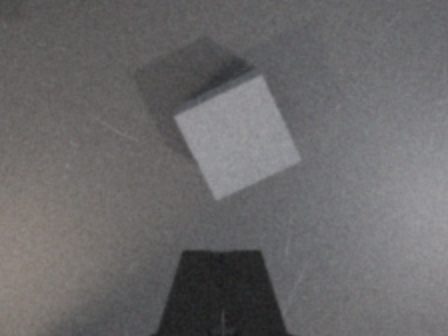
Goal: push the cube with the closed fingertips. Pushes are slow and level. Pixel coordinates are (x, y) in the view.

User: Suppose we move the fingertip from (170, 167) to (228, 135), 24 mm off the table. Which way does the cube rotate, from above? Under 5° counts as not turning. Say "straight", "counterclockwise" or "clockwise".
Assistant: straight
